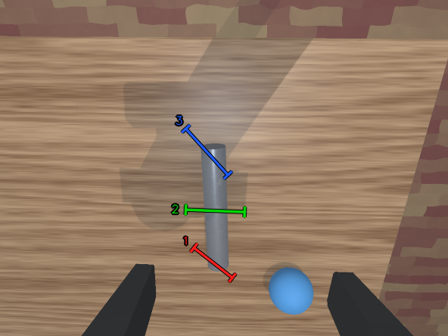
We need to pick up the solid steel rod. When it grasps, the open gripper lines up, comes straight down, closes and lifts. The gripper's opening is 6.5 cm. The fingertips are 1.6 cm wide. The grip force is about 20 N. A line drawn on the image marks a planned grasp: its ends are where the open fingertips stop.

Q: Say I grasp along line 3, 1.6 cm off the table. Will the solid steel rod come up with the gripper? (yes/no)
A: no
